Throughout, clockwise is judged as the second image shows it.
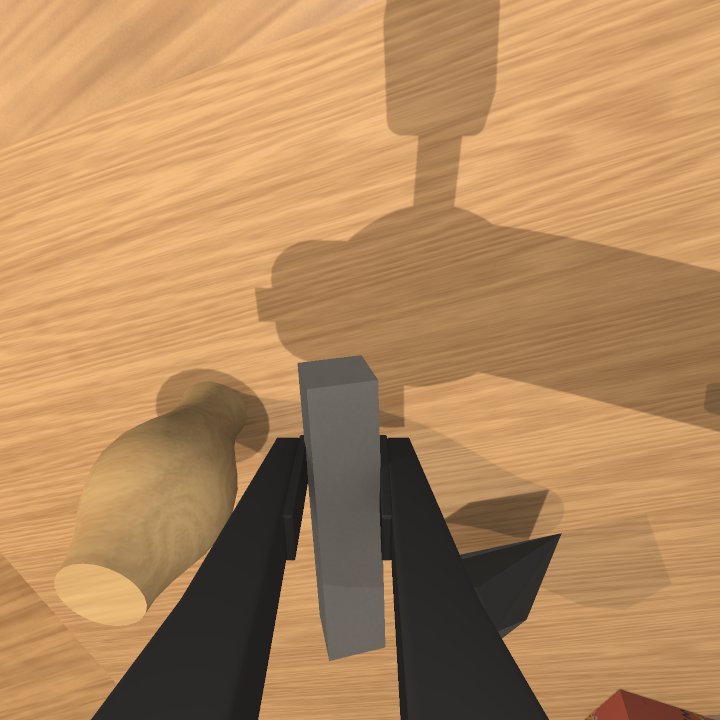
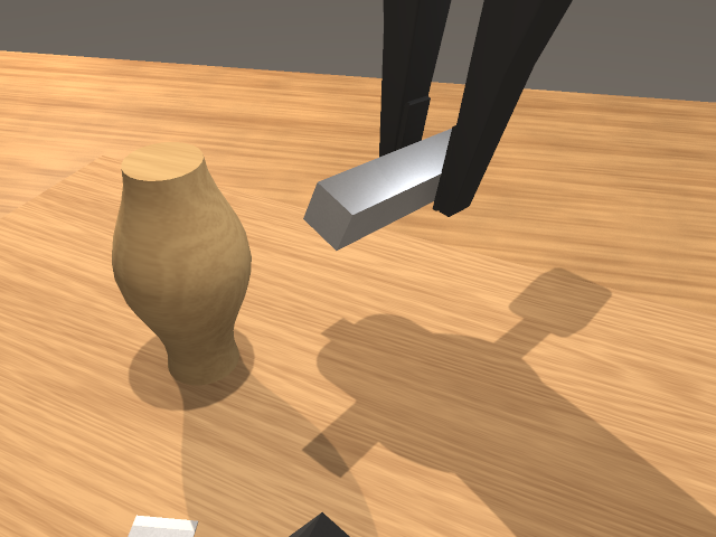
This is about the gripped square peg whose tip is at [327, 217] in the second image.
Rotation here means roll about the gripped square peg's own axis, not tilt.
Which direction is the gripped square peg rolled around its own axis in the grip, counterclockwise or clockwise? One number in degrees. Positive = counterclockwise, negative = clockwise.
-14
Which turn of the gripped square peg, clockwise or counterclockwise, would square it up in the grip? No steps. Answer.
counterclockwise
